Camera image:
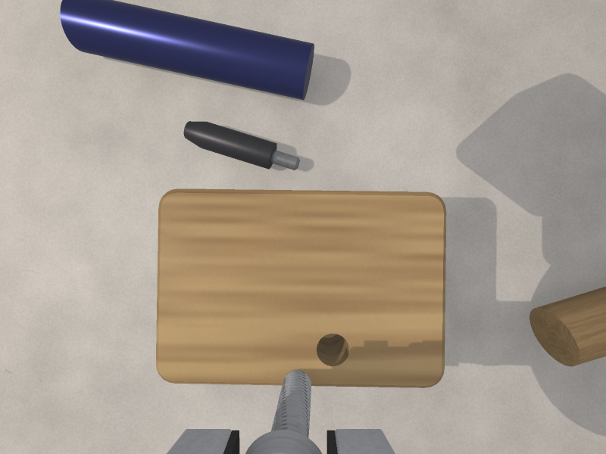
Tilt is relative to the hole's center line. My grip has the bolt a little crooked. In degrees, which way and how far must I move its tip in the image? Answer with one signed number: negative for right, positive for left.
2°
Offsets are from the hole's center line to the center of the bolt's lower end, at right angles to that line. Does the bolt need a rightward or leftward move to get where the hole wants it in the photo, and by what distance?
Rightward, 10 mm
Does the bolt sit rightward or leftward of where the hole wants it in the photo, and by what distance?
Leftward, 10 mm
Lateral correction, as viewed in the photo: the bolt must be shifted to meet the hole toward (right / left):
Right
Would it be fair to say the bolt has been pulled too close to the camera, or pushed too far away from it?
pushed
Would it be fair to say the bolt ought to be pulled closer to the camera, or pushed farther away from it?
pulled
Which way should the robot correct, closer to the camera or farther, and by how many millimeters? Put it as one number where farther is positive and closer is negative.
-9 mm
